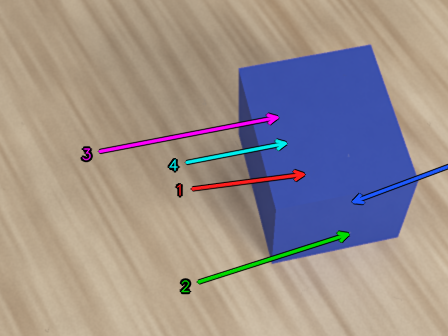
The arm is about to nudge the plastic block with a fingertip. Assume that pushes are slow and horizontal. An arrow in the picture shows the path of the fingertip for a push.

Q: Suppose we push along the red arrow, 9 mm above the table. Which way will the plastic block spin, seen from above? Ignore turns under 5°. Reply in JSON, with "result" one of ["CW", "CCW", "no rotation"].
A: {"result": "no rotation"}
